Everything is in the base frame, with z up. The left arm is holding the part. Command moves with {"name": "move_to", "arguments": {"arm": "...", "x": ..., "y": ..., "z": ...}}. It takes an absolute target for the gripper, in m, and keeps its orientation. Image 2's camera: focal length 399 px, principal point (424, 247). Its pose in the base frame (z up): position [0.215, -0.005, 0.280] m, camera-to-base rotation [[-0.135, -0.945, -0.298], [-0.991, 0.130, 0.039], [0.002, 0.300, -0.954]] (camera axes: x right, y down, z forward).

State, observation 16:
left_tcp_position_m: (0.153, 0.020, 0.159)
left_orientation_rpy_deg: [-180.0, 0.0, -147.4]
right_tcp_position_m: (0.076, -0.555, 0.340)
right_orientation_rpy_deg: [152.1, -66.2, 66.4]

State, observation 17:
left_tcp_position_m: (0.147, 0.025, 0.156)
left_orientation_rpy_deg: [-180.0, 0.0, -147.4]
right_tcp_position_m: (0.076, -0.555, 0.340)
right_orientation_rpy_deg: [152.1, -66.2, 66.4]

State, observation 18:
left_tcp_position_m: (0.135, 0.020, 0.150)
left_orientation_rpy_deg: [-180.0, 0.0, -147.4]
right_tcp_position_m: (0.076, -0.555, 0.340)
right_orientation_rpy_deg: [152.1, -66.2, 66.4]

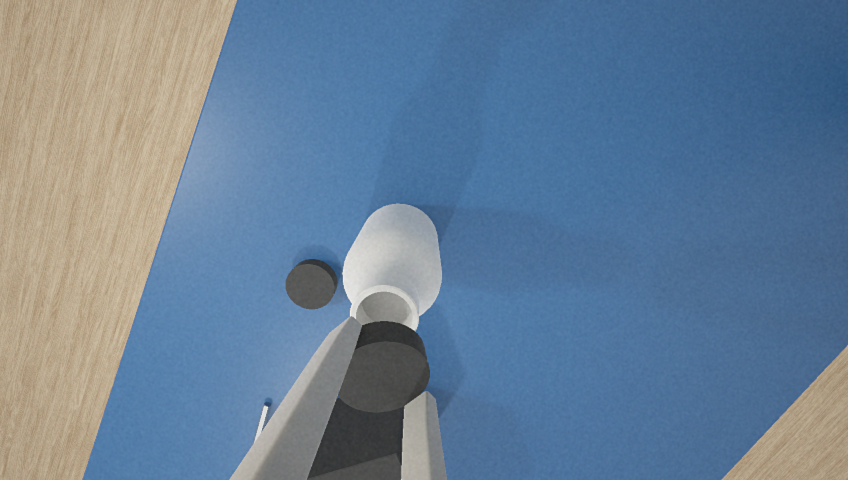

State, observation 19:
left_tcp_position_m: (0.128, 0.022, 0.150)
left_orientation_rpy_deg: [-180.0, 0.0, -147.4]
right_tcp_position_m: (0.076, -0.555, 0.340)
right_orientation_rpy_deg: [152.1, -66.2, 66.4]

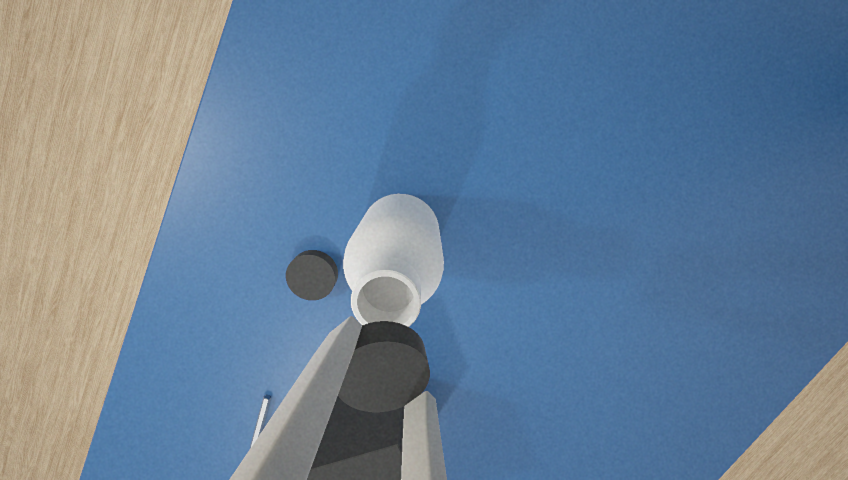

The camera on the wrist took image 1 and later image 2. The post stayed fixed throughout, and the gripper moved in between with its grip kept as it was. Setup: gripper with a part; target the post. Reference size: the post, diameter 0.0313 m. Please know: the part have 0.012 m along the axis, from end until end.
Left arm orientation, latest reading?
[-180.0, 0.0, -147.4]
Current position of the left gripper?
(0.128, 0.022, 0.150)
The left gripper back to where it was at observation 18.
{"name": "move_to", "arguments": {"arm": "left", "x": 0.135, "y": 0.020, "z": 0.150}}
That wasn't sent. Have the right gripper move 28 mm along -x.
{"name": "move_to", "arguments": {"arm": "right", "x": 0.048, "y": -0.555, "z": 0.340}}
